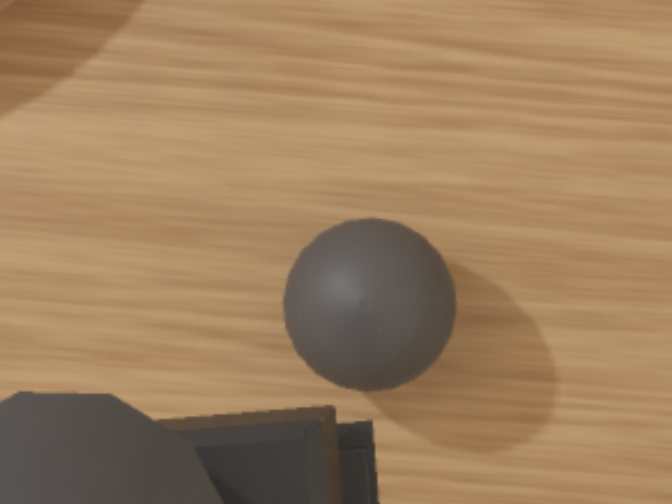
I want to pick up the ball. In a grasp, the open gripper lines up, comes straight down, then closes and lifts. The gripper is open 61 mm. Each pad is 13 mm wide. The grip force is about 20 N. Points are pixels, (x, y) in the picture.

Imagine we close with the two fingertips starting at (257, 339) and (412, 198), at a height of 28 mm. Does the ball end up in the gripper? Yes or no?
Yes
